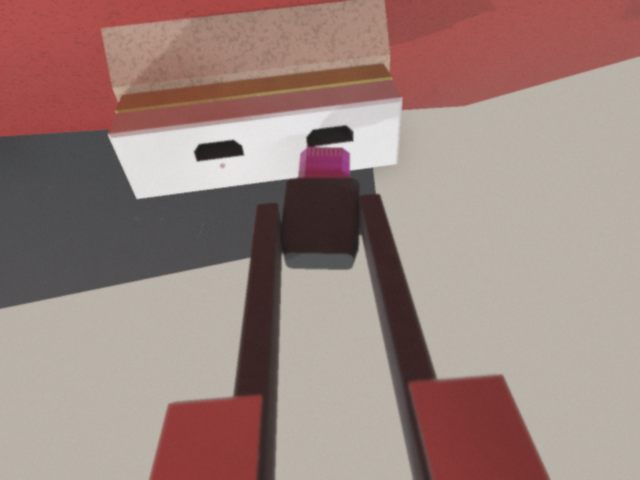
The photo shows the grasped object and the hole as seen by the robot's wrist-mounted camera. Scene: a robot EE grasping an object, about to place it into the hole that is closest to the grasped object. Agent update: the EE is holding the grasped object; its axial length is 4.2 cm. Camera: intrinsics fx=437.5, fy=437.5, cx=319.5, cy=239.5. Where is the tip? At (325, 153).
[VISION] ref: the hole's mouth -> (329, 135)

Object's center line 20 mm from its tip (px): (322, 201)
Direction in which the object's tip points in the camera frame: [0.05, -0.85, 0.53]
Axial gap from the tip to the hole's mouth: 11 mm
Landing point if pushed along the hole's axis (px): (320, 137)
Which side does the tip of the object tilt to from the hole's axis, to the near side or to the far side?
Near side
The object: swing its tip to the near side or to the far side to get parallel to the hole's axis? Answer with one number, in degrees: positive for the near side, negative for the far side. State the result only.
-11.3
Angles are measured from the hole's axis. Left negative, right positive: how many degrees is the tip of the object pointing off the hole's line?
14.0°
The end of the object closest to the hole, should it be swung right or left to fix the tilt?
It should be swung left.
